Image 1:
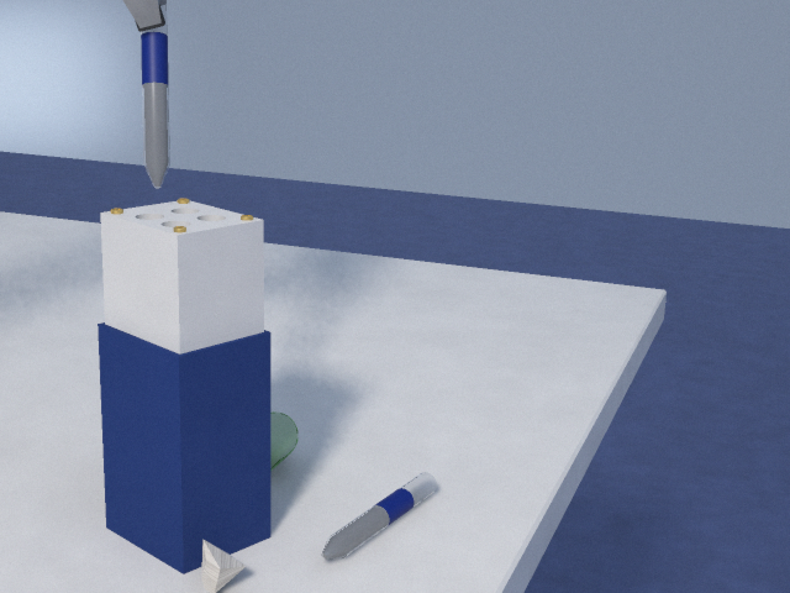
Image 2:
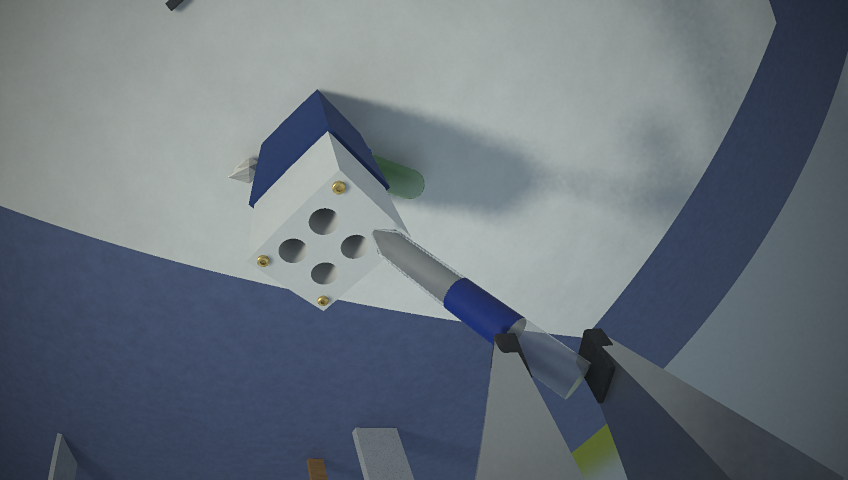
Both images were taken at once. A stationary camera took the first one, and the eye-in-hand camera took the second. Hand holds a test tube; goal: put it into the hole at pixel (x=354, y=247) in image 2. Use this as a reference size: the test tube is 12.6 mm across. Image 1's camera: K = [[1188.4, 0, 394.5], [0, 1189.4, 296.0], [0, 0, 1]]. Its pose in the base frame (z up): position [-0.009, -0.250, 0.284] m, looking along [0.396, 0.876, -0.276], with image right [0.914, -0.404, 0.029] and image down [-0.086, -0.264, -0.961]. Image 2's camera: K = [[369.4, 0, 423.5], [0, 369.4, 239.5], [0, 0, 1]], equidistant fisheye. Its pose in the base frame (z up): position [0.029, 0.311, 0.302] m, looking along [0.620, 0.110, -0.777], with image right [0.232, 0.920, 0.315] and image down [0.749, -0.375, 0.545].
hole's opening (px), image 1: [185, 210]
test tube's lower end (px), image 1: [157, 187]
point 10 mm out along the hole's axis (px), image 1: [184, 190]
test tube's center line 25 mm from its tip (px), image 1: [156, 136]
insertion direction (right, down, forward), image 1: [-0.03, 0.96, 0.28]
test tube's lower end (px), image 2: [373, 232]
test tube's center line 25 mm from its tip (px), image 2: [411, 259]
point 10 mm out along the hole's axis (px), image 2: [358, 259]
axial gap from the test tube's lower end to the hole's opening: 9.8 mm
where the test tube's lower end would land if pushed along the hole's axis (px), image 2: [369, 220]
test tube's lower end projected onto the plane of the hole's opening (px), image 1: [158, 207]
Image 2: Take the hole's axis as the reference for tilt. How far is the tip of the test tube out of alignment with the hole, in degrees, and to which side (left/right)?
22 degrees, left
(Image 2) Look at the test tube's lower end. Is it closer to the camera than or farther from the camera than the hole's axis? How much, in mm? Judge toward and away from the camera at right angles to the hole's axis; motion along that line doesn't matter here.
11.3 mm closer
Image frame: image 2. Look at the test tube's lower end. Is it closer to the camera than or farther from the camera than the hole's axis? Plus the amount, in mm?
11.3 mm closer
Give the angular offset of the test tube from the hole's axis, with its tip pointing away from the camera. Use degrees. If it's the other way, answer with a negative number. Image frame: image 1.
-22
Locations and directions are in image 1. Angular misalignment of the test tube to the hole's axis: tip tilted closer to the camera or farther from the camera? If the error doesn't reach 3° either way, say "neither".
closer
